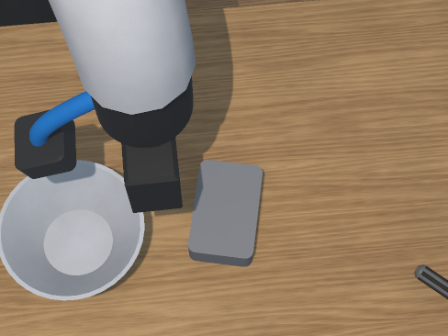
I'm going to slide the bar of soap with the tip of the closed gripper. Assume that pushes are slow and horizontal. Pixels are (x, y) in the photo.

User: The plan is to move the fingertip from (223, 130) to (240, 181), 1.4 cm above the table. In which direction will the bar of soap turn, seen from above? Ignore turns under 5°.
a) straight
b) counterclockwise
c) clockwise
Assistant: c
